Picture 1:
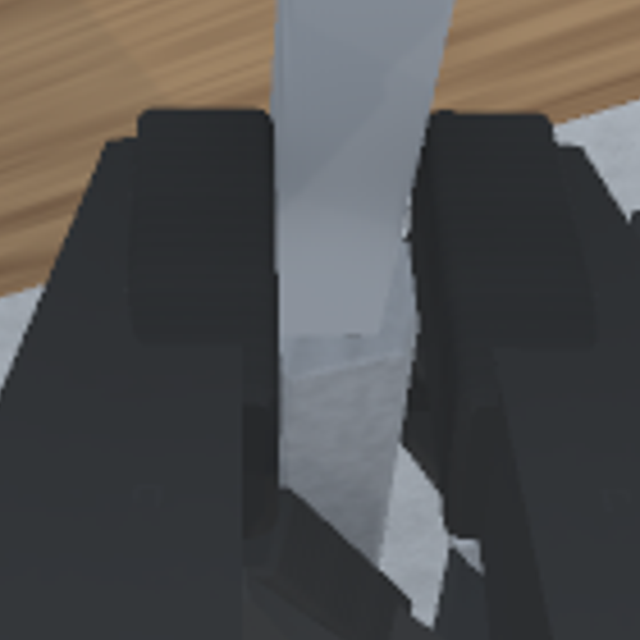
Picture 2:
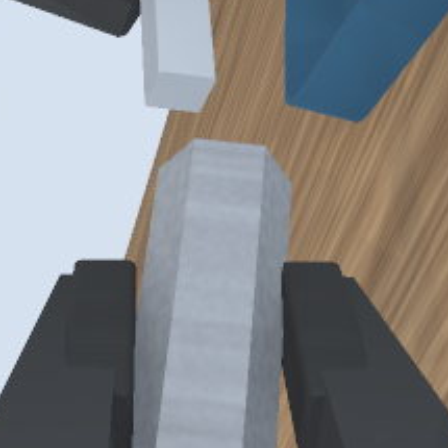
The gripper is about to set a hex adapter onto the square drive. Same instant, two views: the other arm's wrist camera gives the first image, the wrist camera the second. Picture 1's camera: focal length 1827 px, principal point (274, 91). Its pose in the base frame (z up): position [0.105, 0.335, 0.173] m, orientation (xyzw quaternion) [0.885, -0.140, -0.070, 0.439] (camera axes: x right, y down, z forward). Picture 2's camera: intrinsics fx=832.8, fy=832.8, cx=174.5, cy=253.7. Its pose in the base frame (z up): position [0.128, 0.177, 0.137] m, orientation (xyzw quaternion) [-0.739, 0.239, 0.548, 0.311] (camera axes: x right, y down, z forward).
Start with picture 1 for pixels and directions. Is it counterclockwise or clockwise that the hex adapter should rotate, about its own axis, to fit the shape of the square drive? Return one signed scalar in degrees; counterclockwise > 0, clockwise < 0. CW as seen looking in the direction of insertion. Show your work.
Across its leading end, its midline runs from (224, 259) to (418, 303)
Matched to the square drive, that would run from (220, 280) to (420, 282)
So it's rolled about 15° counterclockwise
Final answer: -15

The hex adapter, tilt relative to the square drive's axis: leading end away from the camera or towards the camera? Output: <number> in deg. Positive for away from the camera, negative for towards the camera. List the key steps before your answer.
Leading end at (320, 281)
20 mm back along its center line: (307, 441)
If it were straight, that would be at (304, 394)
The difference has a component of 47.8 px towards the camera
At about 13.93 px/mm, that's 47.8 / 13.93 = 3.4 mm
Its rear end leans asin(3.4 / 20) = 10° that way, so its leading end points away from the camera
Final answer: 10

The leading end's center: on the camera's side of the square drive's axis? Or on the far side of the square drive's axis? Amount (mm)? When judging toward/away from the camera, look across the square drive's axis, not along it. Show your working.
Picture 1: leading end at (320, 281), square drive at (320, 280)
Picture 2: leading end at (225, 173), square drive at (179, 92)
Let g be the gap along the axis, d the offset away from picture 1's camera, and s the offset to the right in picture 1
s ≈ 0.0 mm
In picture 1 it looks 0.1 mm out along the axis: 0.39 g - 0.92 d = 0.1
In picture 2 it looks 8.5 mm out along the axis: 0.81 g + 0.11 d - 0.57 s = 8.5
Solving: g = 9.9 mm, d = 4.1 mm
Final answer: 4.1 mm to the far side

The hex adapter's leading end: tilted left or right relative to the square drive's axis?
left
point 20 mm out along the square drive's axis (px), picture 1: (303, 403)
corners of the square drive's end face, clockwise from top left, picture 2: (159, 70), (217, 78), (198, 112), (143, 105)
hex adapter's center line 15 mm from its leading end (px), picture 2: (211, 305)
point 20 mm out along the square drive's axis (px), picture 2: (191, 262)
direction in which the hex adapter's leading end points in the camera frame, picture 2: [0.11, -0.88, 0.47]
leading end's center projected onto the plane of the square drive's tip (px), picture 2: (218, 94)
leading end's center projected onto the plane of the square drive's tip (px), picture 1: (330, 210)
